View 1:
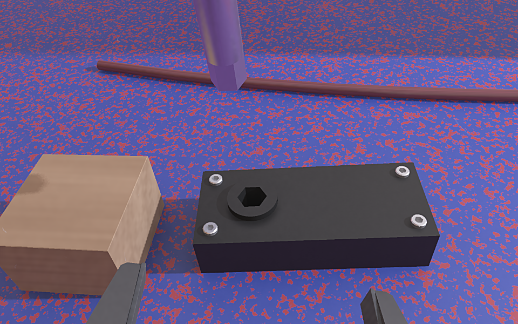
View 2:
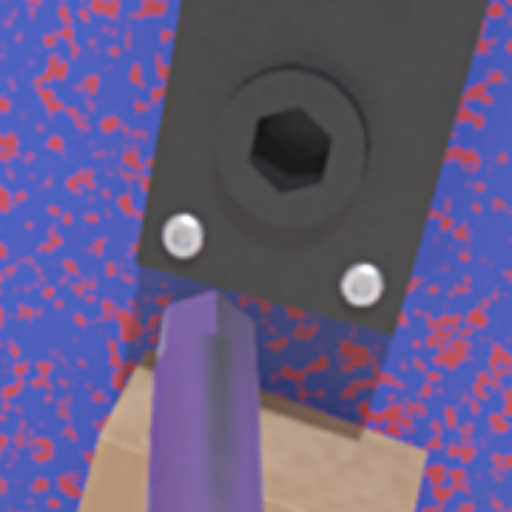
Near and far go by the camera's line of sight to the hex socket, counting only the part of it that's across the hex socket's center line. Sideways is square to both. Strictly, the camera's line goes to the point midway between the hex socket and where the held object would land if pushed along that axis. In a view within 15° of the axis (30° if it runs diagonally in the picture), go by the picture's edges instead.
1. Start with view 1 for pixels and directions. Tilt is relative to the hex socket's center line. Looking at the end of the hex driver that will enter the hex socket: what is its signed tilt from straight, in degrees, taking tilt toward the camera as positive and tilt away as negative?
-12°
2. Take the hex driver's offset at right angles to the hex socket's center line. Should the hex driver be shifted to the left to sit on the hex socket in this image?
No
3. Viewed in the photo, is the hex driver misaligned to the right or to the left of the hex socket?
Left
